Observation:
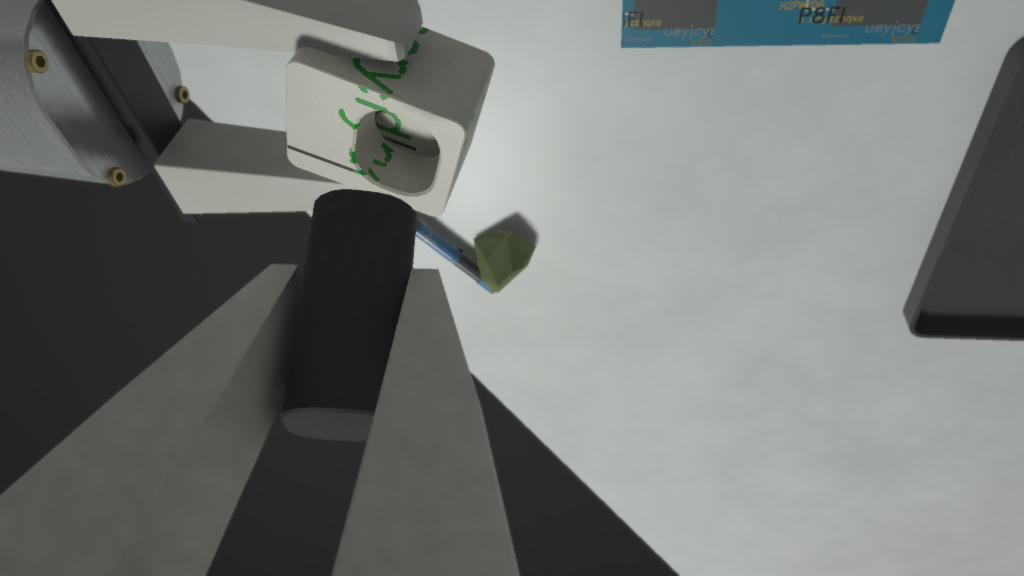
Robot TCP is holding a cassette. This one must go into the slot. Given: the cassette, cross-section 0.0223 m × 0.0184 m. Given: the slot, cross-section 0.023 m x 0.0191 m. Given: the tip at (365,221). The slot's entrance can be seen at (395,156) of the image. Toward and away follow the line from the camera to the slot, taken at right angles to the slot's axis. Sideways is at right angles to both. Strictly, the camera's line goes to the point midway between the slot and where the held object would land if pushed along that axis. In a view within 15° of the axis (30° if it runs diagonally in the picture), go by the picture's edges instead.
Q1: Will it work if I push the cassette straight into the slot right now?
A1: No. Swing the cassette's tail end 17 deg to the left and 6 deg toward the viewer, pivoting on its tip. Twist it 2 deg clockwise, as seen from its tail end. Move the cassette 0.012 m away from the viewer. Then slide it straight in.
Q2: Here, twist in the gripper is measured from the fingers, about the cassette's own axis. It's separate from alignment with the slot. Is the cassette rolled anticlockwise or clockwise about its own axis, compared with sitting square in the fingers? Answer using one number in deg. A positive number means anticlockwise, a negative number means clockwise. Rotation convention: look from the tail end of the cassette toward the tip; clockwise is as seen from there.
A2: -10
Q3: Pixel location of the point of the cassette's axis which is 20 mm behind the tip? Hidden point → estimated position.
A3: (353,321)
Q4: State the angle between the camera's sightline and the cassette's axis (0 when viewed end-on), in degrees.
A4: 61
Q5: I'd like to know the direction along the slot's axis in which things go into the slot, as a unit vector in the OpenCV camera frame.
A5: [0.23, -0.77, 0.59]
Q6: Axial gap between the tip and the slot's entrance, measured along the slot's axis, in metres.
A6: 0.029 m
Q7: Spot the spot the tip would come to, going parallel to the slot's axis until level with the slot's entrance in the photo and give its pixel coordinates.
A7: (414,123)
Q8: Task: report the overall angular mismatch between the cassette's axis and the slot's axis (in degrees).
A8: 18
